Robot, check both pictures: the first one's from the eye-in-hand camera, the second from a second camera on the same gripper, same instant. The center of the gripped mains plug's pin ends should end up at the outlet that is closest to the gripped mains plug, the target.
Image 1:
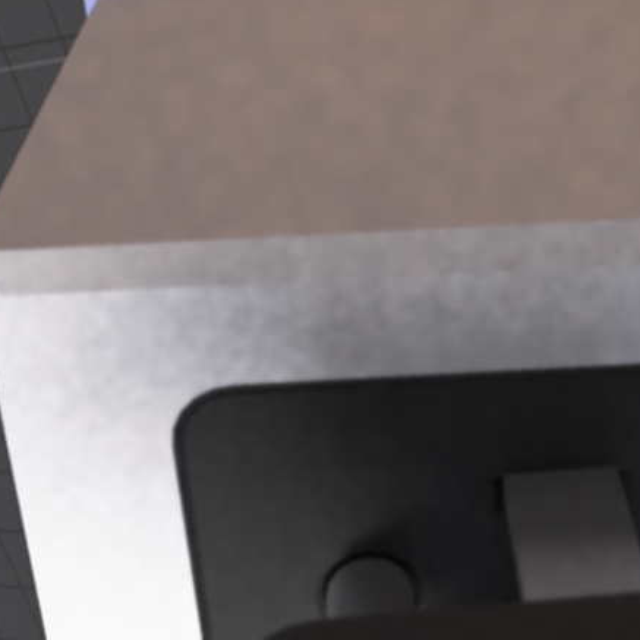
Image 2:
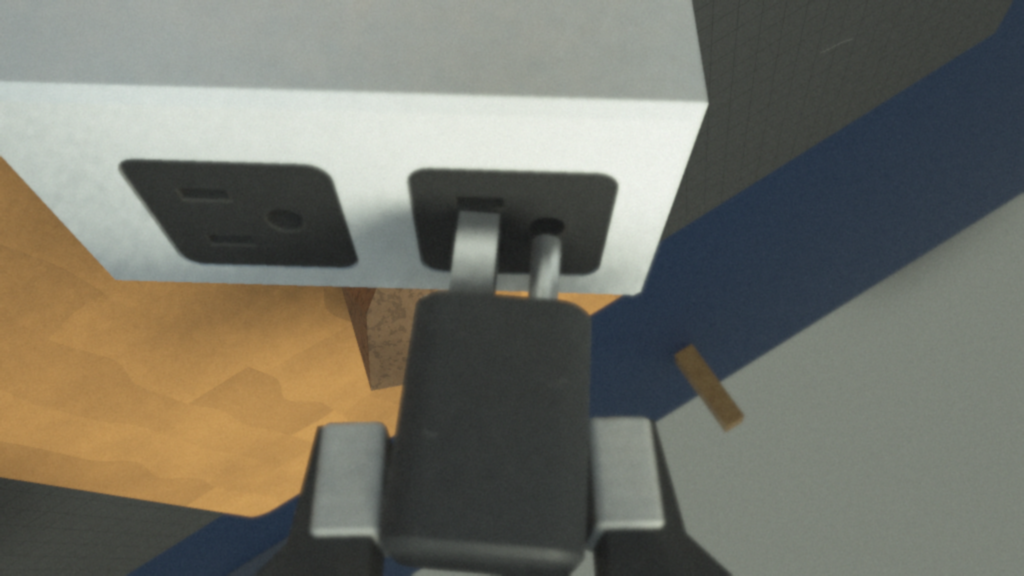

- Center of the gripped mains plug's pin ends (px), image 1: (472, 578)
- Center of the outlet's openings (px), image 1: (473, 590)
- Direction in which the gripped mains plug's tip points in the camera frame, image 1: [-0.09, -0.42, 0.90]
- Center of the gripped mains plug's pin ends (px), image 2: (511, 237)
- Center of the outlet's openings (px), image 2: (511, 228)
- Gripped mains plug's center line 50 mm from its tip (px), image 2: (482, 555)
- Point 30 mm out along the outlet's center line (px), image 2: (506, 399)
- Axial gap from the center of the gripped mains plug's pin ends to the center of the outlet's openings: 1 mm
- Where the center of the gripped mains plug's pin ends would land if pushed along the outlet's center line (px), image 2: (511, 233)
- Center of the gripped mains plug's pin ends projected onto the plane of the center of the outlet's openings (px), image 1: (472, 569)
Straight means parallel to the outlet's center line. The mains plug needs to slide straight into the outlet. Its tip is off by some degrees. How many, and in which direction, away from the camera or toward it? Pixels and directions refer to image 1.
2.0 degrees, away from the camera.
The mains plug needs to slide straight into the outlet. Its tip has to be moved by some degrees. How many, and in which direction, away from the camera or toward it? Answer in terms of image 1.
2.0 degrees, toward the camera.
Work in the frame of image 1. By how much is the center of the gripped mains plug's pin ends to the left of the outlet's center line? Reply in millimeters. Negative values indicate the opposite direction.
0
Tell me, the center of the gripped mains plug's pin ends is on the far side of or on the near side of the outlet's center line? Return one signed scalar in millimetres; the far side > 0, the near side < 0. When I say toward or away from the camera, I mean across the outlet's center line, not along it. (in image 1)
-1
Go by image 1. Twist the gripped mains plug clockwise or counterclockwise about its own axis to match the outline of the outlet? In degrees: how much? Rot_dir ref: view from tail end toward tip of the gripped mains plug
Counterclockwise, 0.3 degrees
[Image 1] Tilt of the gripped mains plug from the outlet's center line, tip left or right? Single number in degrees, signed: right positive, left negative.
-3.1
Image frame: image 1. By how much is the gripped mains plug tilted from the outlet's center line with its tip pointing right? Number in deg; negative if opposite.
-3.1
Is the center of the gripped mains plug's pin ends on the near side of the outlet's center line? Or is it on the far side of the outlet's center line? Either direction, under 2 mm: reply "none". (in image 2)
none
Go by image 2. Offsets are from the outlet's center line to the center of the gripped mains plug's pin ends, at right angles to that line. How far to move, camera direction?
1 mm toward the camera.
